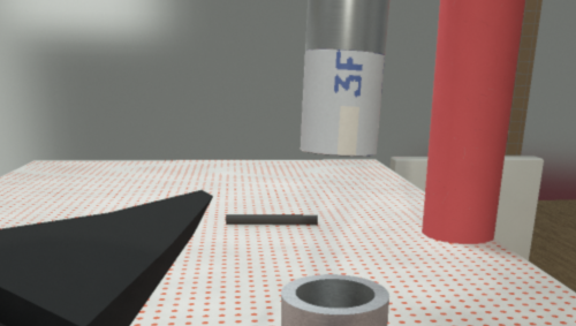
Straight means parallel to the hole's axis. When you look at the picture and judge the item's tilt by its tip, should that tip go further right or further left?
The tip should go further right.

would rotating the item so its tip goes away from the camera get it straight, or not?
yes

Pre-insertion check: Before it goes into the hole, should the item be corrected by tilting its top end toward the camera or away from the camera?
Its top end should be tilted 3° toward the camera.

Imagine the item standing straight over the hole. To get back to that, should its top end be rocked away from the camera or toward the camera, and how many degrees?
Toward the camera, 3 degrees.
